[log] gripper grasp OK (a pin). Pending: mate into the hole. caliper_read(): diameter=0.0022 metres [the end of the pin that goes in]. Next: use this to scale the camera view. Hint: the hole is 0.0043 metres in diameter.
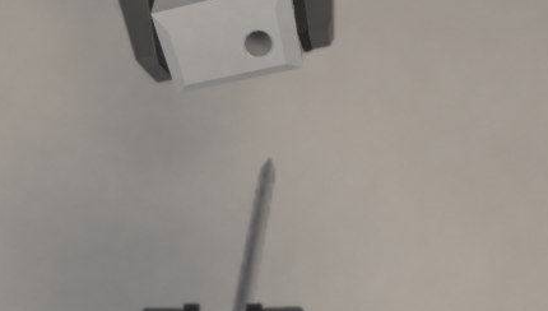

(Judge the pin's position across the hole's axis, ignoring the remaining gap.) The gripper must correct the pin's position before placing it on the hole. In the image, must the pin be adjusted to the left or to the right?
To the left

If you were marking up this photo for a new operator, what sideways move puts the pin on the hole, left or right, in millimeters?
Left, 2 mm

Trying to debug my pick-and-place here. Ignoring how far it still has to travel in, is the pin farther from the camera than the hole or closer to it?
Farther

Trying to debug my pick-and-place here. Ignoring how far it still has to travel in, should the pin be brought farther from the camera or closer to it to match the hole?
Closer

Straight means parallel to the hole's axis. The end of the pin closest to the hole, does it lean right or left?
It leans right.
